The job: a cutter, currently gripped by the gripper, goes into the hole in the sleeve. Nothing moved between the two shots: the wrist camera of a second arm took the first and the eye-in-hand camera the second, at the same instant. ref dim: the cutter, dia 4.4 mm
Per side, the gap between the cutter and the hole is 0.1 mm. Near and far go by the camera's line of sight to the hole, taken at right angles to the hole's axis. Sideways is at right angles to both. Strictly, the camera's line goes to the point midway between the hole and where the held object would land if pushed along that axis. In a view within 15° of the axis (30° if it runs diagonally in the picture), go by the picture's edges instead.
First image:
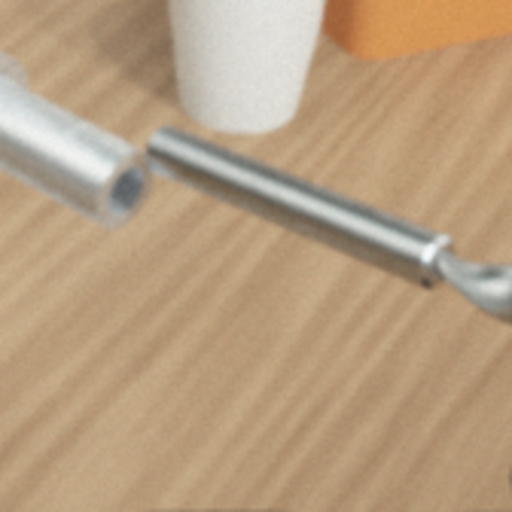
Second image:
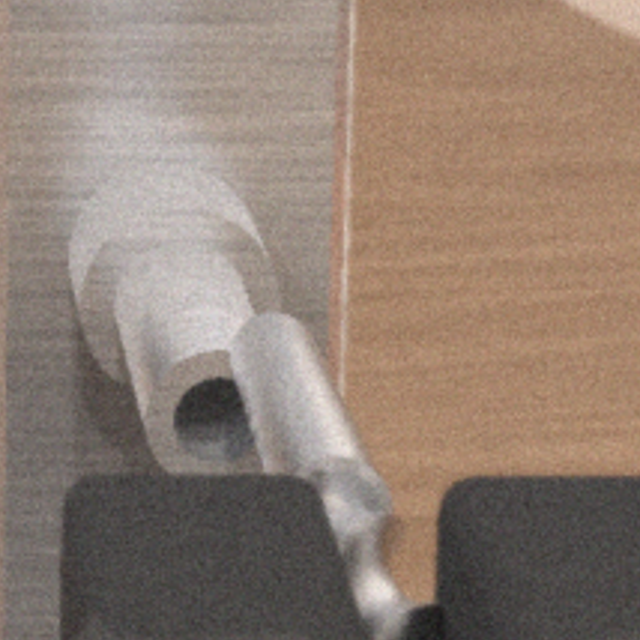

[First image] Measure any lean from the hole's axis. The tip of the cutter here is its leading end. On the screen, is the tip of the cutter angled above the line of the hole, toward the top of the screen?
No
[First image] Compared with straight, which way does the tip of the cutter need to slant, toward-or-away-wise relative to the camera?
Toward the camera
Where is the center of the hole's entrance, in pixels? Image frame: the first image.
x=126, y=190
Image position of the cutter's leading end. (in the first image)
x=159, y=147
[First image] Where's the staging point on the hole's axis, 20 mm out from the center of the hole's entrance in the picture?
x=311, y=292
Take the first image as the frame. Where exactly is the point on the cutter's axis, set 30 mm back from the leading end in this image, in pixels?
x=446, y=266
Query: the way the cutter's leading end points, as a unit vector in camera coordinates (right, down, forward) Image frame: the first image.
[-0.68, -0.26, 0.69]
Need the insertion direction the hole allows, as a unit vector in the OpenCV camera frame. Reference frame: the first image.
[-0.72, -0.37, 0.58]
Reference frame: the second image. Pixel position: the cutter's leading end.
x=272, y=354
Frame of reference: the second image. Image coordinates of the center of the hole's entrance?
x=218, y=420
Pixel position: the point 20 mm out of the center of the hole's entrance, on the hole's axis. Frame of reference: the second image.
x=276, y=593
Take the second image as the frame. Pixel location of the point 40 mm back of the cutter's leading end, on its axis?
x=370, y=593
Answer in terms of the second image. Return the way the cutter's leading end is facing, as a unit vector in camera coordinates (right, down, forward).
[0.04, -0.01, 1.00]
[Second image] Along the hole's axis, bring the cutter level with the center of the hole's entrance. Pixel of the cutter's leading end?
x=268, y=344
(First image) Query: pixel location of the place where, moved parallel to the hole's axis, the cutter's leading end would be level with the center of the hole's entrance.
x=146, y=140
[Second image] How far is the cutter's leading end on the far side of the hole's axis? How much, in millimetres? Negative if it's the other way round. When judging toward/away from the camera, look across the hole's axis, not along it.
-3
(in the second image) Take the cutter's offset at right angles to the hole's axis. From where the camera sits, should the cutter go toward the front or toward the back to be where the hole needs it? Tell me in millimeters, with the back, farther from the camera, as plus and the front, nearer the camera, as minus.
+3 mm
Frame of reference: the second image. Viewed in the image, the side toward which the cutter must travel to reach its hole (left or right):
Left
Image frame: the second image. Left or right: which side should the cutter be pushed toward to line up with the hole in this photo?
left
